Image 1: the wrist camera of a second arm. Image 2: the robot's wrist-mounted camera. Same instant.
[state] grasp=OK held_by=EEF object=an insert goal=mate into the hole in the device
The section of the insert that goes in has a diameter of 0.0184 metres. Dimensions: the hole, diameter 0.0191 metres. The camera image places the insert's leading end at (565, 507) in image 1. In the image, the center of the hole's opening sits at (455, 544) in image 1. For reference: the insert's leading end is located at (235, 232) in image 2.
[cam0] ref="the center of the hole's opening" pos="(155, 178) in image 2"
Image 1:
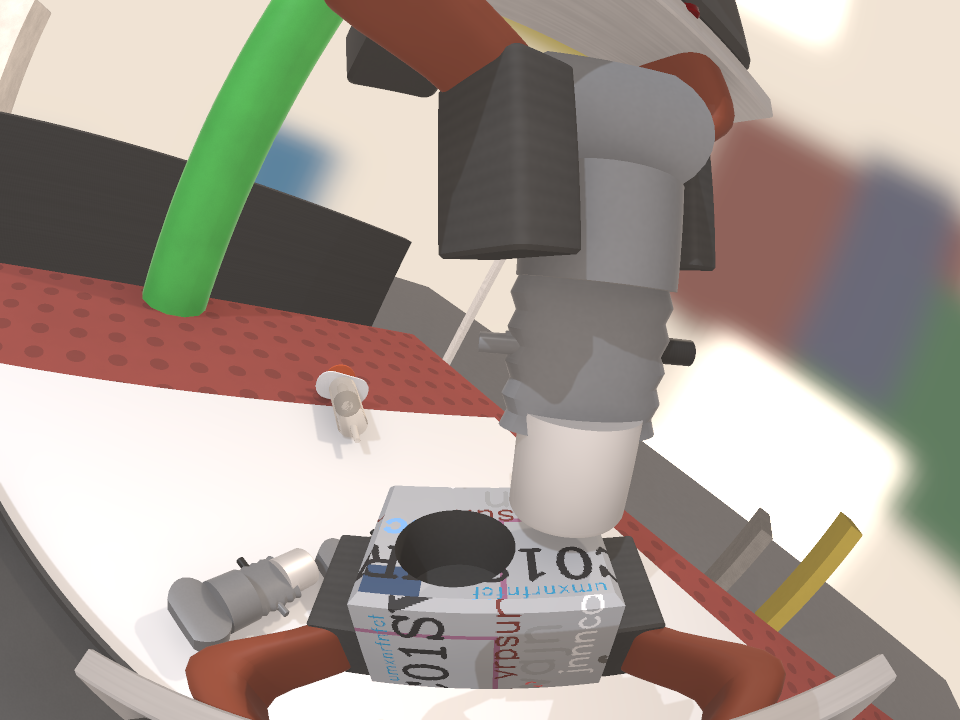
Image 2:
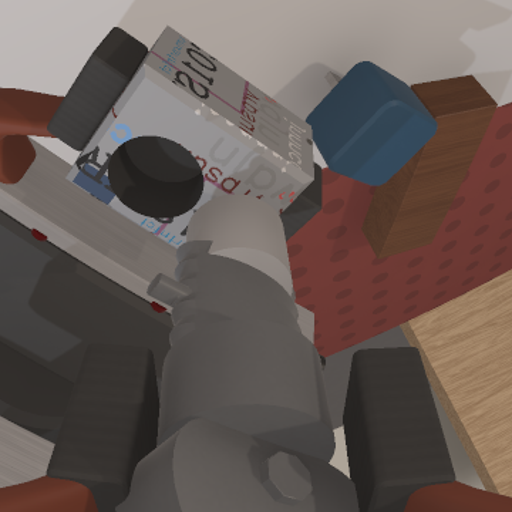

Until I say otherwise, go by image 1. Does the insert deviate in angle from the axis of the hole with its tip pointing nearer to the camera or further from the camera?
nearer
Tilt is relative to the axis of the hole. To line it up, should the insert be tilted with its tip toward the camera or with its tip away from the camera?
Tilt it 5.2° with its tip away from the camera.
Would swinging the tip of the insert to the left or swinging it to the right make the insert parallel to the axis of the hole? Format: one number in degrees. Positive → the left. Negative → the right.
-4.1
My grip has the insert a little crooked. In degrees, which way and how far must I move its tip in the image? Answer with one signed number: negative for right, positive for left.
-4.1°
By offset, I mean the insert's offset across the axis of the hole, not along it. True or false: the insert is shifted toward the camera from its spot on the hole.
False
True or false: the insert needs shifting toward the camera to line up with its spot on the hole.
True
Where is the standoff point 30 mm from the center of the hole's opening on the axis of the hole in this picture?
(448, 362)
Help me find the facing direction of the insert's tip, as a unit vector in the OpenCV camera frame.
[-0.08, 0.98, 0.19]
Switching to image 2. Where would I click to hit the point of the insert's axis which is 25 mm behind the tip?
(239, 325)
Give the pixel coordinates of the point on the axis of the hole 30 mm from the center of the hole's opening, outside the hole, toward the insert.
(117, 283)
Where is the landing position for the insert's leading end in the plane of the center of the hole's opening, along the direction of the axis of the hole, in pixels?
(237, 216)
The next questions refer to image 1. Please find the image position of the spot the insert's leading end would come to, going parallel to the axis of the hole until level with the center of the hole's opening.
(562, 531)
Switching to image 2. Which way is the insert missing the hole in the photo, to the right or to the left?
It's missing it to the right.
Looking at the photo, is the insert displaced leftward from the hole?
No
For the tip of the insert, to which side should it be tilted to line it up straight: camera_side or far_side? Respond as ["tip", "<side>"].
["tip", "camera_side"]
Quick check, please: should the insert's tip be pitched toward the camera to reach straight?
Yes
